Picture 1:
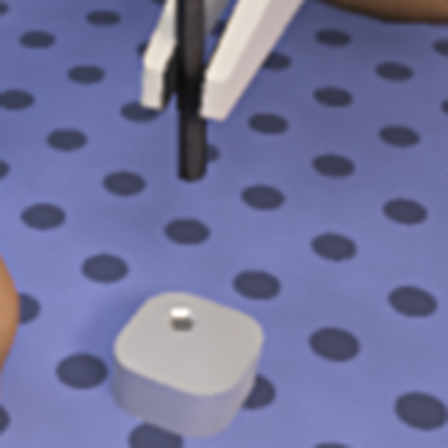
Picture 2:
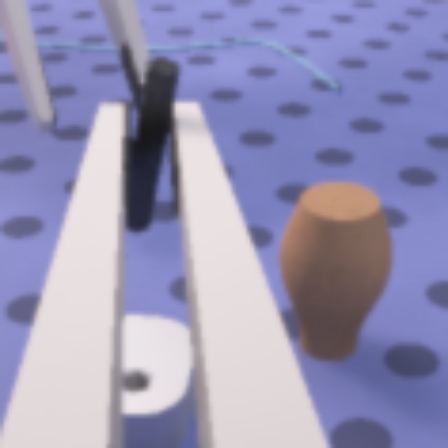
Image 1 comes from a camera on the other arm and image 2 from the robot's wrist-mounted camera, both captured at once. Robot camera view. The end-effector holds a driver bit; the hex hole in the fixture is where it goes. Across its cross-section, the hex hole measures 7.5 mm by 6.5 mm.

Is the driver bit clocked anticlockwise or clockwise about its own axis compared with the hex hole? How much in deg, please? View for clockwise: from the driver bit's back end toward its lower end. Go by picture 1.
Hard to tell from this view: probably between 9° clockwise and 37° anticlockwise. I'd look again from closer, or from another side.
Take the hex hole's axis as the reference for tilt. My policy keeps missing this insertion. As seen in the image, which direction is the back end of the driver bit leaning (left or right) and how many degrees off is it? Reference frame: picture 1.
Left, 8 degrees
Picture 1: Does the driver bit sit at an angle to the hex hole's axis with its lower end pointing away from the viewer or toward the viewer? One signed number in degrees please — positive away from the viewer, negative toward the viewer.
-12
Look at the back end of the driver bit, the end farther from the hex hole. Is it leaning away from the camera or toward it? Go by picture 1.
Away
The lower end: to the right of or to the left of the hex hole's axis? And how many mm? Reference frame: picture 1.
Left, 2 mm
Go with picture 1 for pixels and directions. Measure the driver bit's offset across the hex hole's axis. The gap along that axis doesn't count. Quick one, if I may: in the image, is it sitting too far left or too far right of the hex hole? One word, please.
left
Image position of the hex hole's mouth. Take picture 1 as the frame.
[181, 320]
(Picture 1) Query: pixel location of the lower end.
[192, 178]
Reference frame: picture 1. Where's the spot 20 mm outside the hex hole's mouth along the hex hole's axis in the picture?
[189, 254]
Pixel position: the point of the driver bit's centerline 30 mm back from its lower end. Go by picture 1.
[190, 27]
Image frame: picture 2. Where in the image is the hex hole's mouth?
[134, 380]
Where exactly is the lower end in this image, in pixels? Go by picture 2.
[134, 224]
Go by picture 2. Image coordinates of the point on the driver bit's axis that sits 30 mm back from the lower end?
[157, 96]
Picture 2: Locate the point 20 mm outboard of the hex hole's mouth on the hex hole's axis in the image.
[131, 308]
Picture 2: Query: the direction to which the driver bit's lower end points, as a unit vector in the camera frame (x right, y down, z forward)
[-0.14, 0.84, 0.52]
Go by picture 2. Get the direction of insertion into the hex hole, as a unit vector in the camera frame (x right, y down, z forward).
[0.04, 0.93, 0.37]
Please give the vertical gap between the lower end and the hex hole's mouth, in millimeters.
40 mm
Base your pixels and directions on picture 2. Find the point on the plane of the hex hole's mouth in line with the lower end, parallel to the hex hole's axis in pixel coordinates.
[142, 378]
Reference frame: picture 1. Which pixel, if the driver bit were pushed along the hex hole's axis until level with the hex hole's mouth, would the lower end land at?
[174, 320]
